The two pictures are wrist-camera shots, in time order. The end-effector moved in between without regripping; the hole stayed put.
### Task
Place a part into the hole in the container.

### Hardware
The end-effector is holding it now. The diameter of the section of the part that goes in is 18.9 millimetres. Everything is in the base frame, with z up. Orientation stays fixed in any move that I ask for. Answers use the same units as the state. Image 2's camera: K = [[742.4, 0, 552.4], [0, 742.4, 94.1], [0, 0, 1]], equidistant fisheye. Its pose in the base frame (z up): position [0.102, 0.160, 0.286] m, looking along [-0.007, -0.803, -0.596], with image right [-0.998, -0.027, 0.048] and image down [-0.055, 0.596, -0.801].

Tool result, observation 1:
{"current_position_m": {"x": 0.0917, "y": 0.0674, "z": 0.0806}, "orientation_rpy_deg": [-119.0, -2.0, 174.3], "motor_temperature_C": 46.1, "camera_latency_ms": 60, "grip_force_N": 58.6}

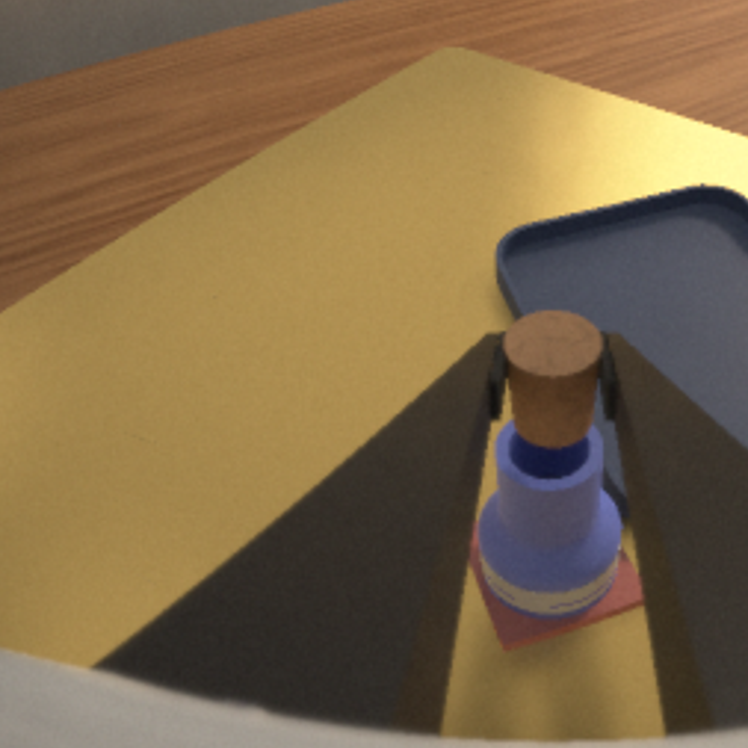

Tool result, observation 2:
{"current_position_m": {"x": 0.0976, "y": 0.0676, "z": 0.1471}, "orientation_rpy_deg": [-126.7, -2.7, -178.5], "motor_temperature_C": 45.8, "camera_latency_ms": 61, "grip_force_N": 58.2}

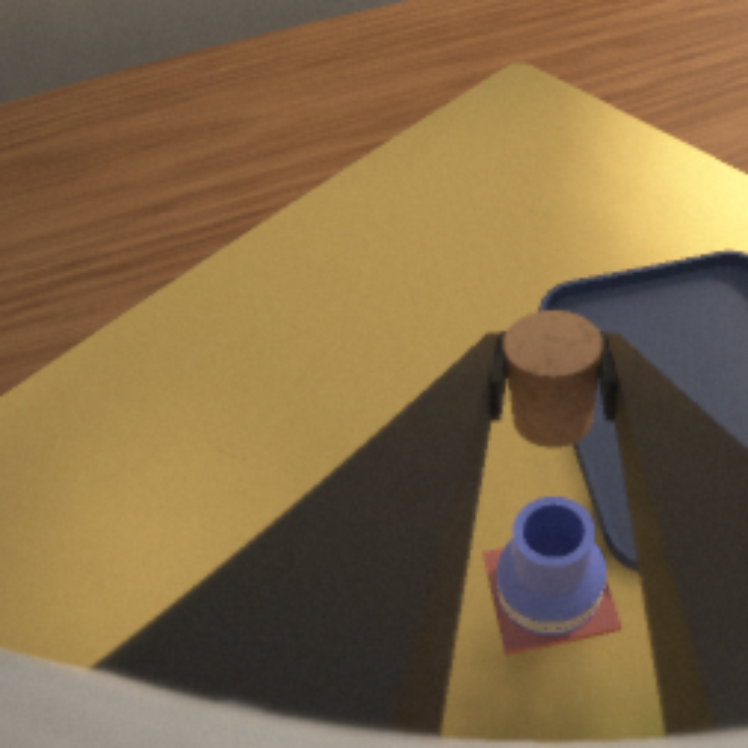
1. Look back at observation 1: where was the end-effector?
{"x": 0.0917, "y": 0.0674, "z": 0.0806}
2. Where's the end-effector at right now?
{"x": 0.0976, "y": 0.0676, "z": 0.1471}
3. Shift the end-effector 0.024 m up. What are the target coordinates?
{"x": 0.0976, "y": 0.0676, "z": 0.1711}
